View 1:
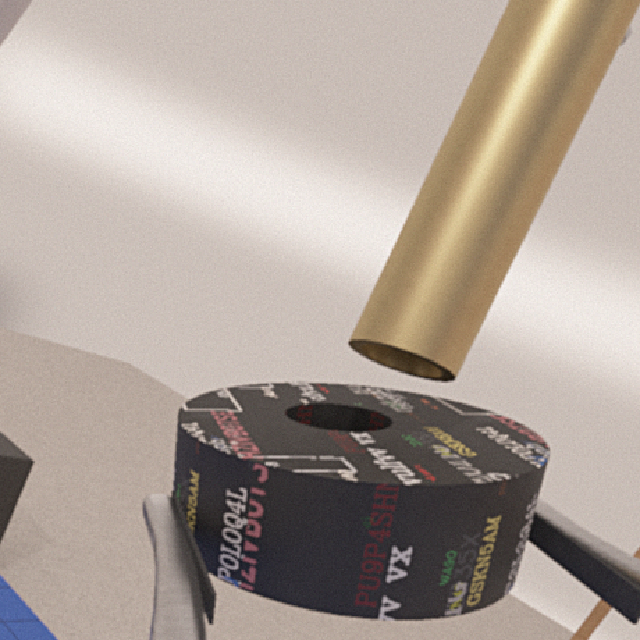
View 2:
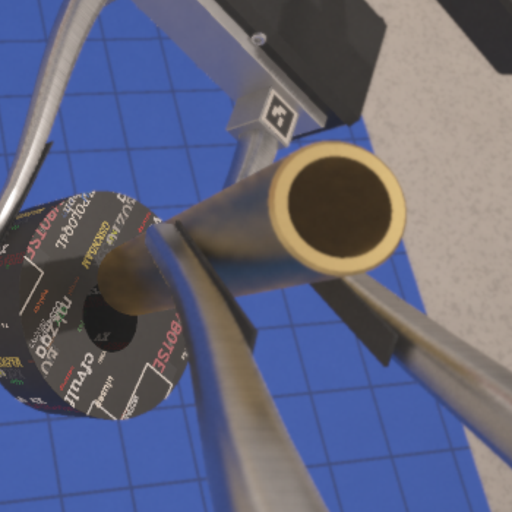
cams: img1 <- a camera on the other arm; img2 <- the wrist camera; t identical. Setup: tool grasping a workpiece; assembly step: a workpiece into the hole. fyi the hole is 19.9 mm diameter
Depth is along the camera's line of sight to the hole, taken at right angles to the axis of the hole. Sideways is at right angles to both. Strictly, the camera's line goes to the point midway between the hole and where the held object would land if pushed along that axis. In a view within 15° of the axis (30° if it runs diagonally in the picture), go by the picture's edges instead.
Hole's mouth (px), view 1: (337, 416)
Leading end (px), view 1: (400, 361)
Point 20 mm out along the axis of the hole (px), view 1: (354, 312)
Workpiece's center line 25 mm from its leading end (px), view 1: (463, 229)
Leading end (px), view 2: (133, 279)
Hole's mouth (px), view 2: (110, 316)
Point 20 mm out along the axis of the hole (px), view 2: (162, 313)
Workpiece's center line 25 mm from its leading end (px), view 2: (161, 269)
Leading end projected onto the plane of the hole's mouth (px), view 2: (102, 283)
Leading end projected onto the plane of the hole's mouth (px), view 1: (388, 426)

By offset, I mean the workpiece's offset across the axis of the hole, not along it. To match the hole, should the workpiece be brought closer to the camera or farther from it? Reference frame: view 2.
Farther

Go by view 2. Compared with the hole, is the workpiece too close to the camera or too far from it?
Too close

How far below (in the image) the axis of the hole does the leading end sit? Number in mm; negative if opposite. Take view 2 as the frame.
-10

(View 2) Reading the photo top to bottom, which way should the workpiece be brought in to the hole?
Toward the bottom

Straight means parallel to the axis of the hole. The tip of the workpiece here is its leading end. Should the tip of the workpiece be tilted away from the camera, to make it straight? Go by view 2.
No

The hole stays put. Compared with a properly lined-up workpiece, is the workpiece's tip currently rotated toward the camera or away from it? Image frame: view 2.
The tip is rotated 27.3° away from the camera.

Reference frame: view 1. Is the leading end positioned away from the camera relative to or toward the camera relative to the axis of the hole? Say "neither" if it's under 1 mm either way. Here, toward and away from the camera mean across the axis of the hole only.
Toward

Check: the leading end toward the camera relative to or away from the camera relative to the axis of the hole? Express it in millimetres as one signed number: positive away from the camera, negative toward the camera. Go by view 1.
-3
